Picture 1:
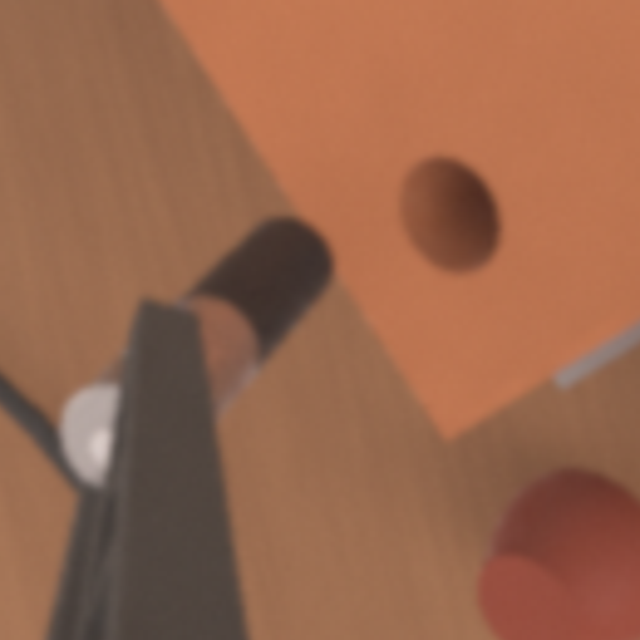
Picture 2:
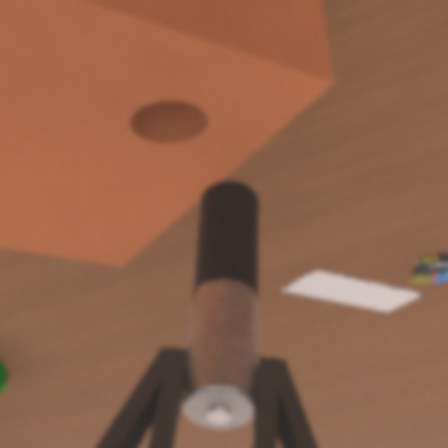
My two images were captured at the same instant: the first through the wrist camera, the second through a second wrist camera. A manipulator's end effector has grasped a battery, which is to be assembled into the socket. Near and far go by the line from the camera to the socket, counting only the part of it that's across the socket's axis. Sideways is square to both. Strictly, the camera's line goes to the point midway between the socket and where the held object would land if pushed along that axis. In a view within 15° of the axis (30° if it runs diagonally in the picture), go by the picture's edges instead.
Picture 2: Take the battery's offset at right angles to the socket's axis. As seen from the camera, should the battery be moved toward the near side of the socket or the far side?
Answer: near
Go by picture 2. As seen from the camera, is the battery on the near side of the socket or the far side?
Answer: far
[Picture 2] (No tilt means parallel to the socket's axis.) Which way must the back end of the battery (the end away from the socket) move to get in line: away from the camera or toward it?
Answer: Away from the camera
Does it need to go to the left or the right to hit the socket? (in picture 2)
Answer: left
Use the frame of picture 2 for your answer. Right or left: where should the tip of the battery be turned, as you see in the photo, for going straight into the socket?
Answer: left
